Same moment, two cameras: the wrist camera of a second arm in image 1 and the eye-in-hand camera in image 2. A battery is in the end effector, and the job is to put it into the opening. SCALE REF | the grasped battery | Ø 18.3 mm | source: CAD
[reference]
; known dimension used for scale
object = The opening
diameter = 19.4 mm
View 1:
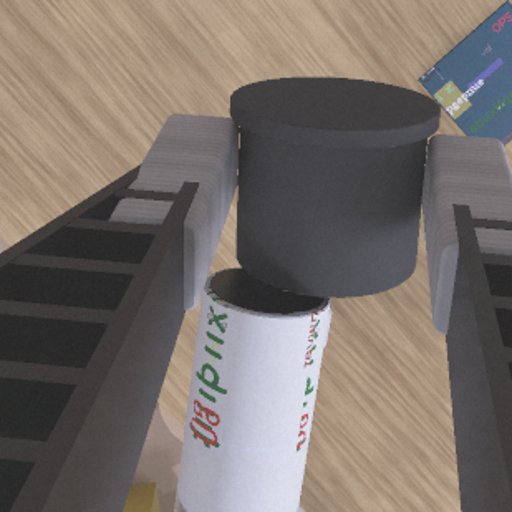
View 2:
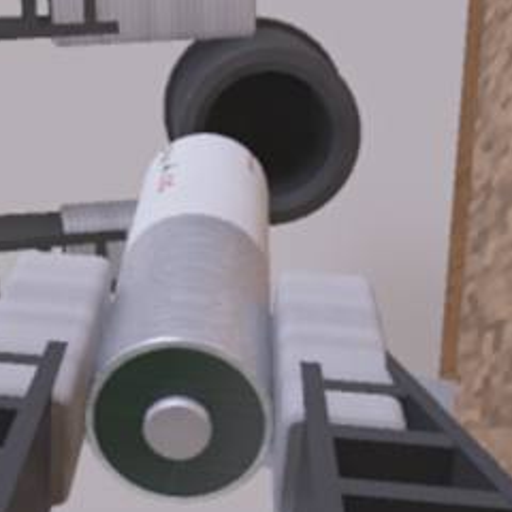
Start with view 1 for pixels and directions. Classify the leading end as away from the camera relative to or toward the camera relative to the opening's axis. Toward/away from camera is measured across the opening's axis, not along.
toward

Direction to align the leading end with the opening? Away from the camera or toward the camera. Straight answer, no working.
away

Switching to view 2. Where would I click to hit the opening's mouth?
(269, 138)

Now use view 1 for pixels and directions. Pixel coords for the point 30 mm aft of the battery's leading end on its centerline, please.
(240, 479)

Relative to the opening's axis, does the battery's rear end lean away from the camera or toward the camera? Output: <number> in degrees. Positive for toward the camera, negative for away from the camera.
5.4

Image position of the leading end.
(267, 288)

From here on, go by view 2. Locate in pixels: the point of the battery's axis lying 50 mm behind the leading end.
(186, 350)

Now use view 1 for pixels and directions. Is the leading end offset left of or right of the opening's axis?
left

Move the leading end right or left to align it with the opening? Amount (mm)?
right, 8.3 mm

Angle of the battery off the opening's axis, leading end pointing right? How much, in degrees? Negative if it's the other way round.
5.2

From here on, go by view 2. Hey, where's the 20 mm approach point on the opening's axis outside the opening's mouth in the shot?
(286, 169)

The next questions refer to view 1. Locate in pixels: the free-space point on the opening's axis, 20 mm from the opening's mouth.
(318, 373)

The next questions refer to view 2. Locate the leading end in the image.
(205, 193)

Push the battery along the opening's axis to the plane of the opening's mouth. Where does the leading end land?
(204, 191)

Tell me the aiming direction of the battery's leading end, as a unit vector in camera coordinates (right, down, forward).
[0.10, -0.37, 0.92]

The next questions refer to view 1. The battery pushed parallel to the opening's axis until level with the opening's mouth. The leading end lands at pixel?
(267, 281)

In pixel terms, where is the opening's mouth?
(325, 257)
